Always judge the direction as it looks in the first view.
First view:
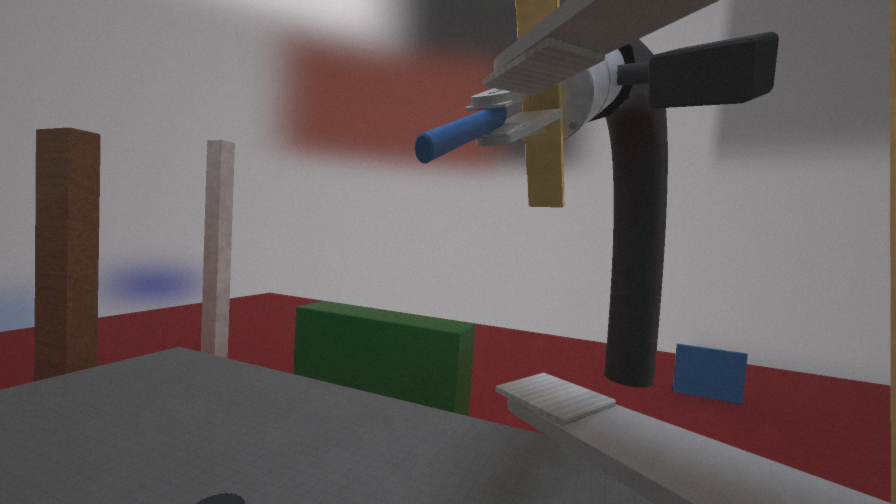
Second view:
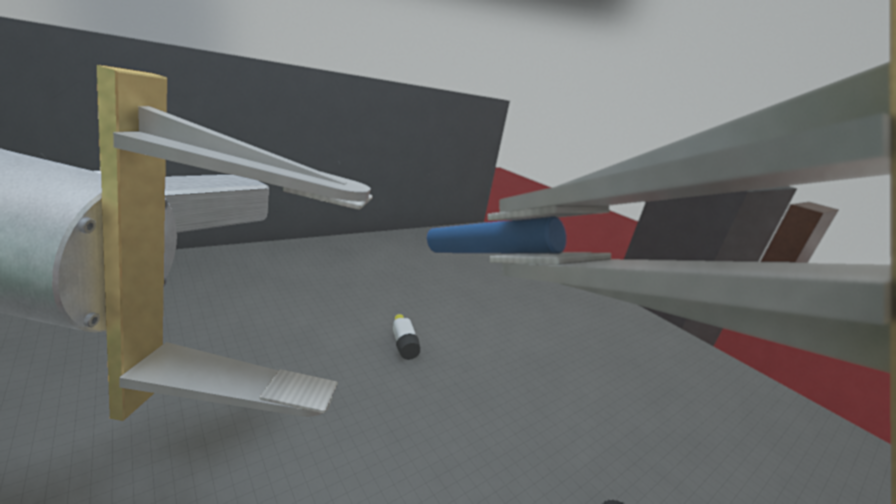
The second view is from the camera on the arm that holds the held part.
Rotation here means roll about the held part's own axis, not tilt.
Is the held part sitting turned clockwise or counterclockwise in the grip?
Clockwise

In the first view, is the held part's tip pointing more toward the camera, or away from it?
Toward
